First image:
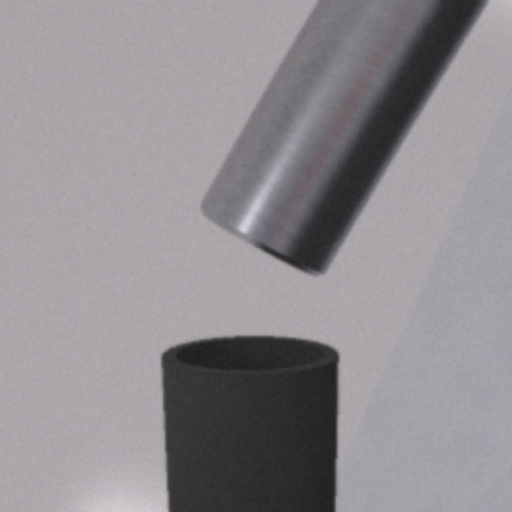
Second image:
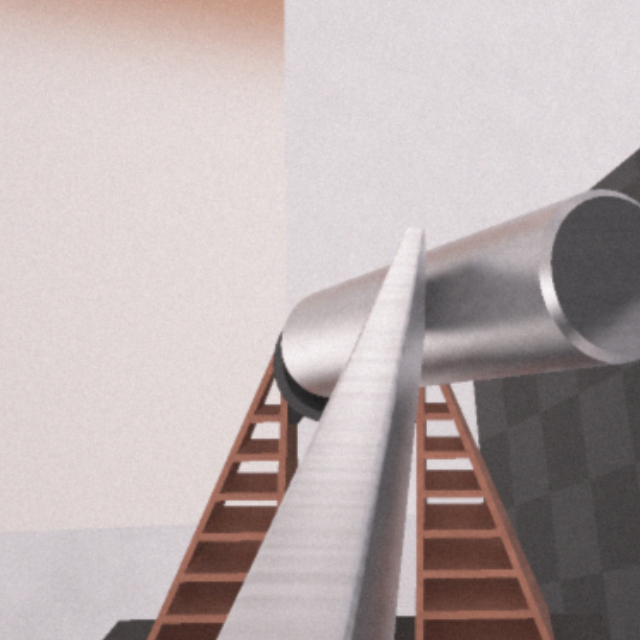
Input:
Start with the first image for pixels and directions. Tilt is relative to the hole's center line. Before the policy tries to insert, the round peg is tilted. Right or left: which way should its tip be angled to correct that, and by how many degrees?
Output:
Right, 30 degrees
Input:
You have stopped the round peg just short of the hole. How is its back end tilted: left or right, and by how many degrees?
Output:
Right, 30°
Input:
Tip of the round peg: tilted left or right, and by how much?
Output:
Left by 30°
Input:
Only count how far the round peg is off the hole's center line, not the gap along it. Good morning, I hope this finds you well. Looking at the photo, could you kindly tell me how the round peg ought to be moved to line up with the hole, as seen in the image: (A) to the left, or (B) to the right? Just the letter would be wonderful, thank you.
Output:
A
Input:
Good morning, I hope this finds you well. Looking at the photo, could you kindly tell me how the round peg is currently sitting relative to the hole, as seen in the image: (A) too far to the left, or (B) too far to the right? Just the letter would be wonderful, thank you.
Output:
B
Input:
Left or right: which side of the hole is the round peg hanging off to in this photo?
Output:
right
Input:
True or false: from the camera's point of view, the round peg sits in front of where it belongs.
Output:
False
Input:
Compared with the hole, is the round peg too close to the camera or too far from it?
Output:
Too far
